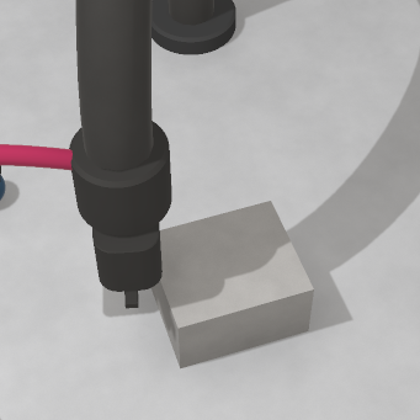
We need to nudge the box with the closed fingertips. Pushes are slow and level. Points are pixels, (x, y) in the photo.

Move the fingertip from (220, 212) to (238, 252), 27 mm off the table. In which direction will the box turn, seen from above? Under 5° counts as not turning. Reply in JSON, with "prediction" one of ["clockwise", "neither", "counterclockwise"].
{"prediction": "clockwise"}
